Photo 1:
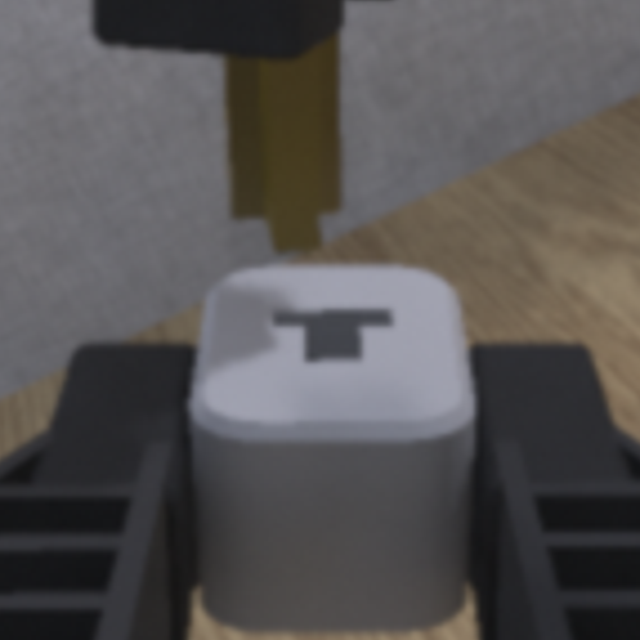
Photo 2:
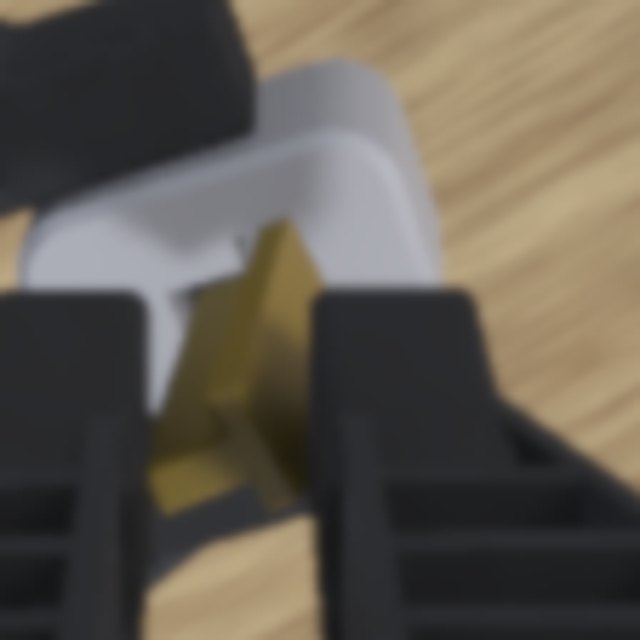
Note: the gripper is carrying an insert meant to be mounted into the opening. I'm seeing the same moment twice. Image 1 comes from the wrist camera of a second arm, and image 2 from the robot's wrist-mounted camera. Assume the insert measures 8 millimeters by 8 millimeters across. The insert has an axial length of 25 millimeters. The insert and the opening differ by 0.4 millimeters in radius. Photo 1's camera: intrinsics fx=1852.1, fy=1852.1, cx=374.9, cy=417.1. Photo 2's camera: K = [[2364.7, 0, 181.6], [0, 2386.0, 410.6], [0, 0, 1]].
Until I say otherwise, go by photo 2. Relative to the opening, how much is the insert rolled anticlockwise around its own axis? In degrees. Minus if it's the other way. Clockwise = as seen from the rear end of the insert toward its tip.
9
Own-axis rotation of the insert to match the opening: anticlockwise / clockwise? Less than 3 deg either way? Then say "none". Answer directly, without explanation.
clockwise
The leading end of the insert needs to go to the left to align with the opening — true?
yes
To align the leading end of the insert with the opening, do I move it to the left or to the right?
left
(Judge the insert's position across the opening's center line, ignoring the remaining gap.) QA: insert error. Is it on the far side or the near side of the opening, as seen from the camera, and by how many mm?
Near side, 4.3 mm
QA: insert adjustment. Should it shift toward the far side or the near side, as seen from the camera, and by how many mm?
Far side, 4.3 mm
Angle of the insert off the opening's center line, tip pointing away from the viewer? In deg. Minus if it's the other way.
-2
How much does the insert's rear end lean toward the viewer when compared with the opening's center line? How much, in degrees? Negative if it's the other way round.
-2
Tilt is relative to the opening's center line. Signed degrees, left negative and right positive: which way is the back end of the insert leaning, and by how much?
-5°
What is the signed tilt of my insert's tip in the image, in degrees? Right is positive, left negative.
5°
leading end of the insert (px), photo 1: [290, 230]
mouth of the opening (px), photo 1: [332, 334]
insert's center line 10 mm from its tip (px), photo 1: [287, 100]
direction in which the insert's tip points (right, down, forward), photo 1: [-0.01, 0.84, 0.54]
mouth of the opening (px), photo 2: [235, 300]
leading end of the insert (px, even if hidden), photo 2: [264, 286]
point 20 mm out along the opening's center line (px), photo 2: [217, 433]
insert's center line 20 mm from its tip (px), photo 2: [221, 431]
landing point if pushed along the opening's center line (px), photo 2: [268, 247]
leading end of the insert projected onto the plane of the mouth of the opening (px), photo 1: [291, 315]
